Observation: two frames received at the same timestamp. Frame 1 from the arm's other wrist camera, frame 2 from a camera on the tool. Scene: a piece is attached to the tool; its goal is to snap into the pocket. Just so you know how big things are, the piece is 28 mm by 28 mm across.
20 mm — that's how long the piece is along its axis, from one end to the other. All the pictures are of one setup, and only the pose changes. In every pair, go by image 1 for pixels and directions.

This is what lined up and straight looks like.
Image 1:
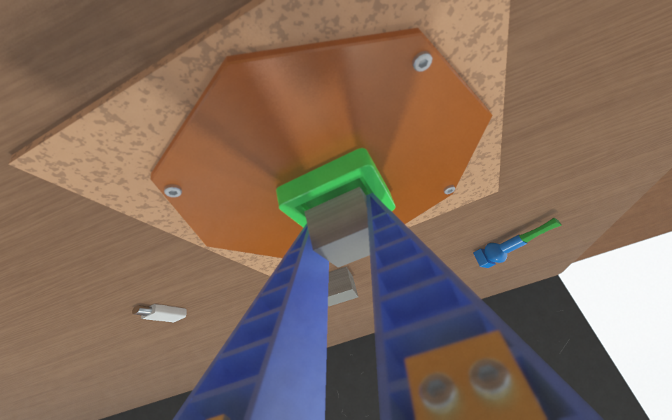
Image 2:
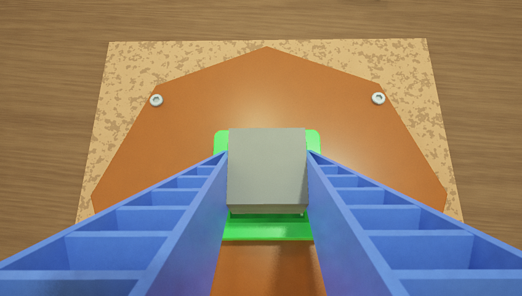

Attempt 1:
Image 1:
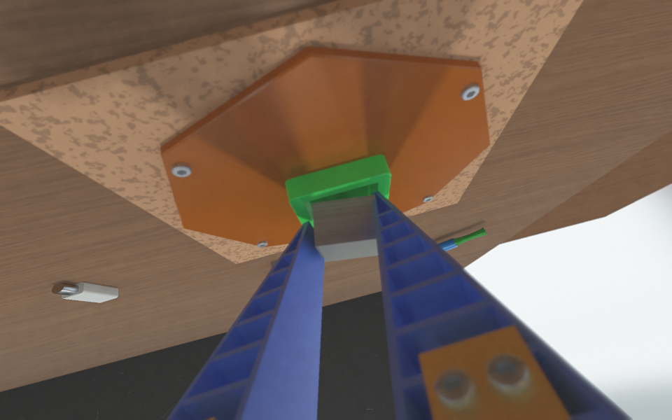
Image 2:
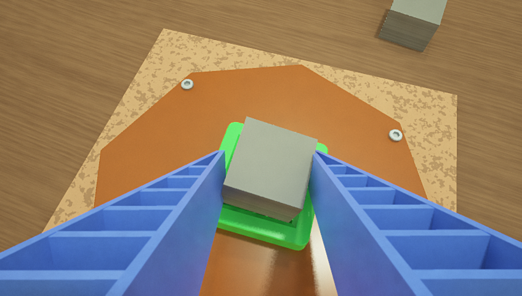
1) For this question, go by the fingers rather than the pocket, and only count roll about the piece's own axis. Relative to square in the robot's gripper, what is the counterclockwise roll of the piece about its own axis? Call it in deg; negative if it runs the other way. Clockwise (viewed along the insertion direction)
-15
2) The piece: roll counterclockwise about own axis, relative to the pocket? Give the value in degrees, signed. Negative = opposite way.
1
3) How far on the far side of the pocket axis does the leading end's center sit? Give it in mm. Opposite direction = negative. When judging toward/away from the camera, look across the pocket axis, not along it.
-2
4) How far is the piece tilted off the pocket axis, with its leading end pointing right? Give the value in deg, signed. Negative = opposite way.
9
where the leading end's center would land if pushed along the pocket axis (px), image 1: [344, 205]

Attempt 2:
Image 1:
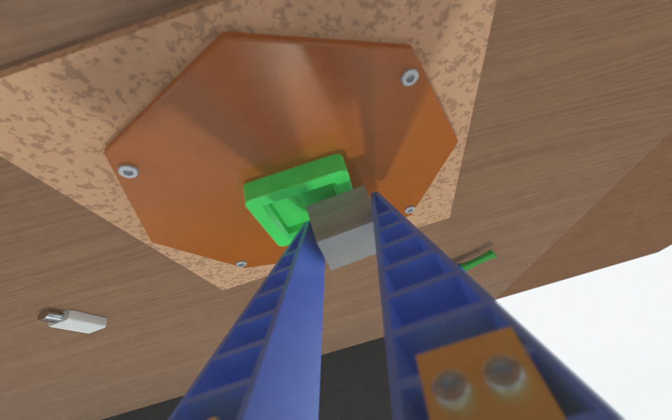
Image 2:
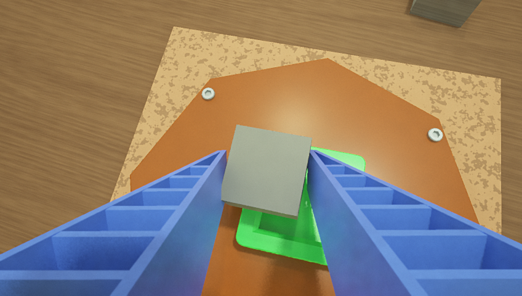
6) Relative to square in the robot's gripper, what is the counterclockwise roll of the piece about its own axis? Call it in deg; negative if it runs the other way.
-13
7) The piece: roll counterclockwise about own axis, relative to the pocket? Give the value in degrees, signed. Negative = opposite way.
0
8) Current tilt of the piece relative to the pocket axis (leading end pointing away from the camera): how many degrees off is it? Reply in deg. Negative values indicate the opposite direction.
4
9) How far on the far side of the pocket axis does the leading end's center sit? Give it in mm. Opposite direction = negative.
4
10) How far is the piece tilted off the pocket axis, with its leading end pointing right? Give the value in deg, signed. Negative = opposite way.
-3
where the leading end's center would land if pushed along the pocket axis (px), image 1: [339, 209]
